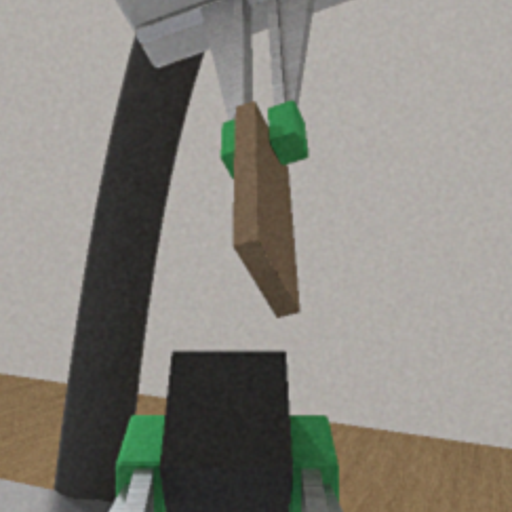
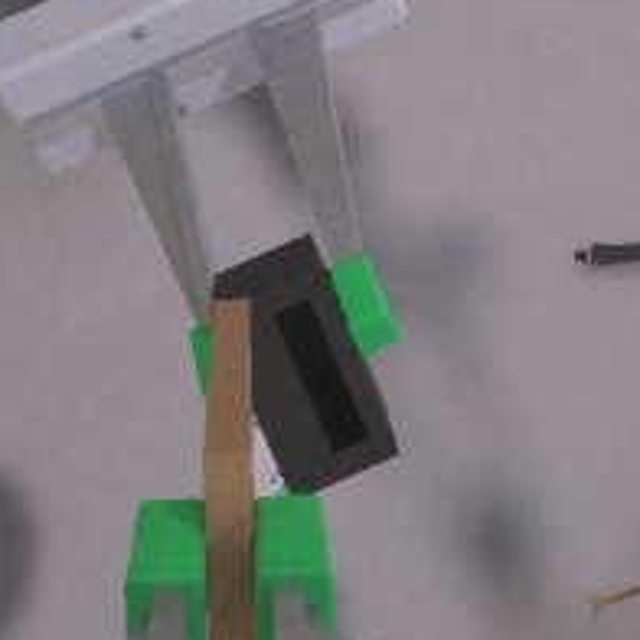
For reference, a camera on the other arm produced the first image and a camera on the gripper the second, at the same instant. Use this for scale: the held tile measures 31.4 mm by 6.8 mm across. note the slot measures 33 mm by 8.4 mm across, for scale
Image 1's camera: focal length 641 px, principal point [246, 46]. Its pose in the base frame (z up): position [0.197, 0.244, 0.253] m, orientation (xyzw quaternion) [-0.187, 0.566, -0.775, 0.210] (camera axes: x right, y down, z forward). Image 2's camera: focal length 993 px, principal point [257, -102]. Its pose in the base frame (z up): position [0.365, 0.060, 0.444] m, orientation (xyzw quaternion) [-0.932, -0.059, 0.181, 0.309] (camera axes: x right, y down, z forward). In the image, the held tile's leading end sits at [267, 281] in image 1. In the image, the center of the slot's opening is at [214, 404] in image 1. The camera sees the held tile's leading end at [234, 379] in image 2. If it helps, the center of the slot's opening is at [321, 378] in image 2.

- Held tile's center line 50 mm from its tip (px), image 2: [230, 536]
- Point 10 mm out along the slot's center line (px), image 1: [216, 365]
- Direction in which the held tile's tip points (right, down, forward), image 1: [0.00, 0.53, -0.85]
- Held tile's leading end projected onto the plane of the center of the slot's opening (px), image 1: [270, 364]
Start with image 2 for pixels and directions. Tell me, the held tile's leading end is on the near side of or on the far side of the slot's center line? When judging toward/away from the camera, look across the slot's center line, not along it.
Near side
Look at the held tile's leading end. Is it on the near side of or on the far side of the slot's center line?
Near side
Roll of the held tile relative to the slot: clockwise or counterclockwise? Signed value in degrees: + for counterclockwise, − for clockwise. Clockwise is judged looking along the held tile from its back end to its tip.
-22
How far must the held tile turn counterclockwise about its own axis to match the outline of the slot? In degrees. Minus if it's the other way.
22
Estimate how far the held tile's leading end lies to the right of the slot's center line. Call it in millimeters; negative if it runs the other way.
-18.1
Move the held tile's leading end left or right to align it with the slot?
Right
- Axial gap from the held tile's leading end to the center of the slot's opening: 22.7 mm
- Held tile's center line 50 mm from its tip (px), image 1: [263, 152]
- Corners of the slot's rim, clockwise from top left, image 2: [273, 317], [308, 301], [368, 439], [333, 455]
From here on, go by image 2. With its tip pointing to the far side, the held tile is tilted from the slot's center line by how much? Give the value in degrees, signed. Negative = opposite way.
0
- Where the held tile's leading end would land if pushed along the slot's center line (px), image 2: [235, 331]
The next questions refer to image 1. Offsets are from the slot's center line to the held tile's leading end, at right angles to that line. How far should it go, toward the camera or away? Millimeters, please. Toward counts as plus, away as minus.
-17.1 mm
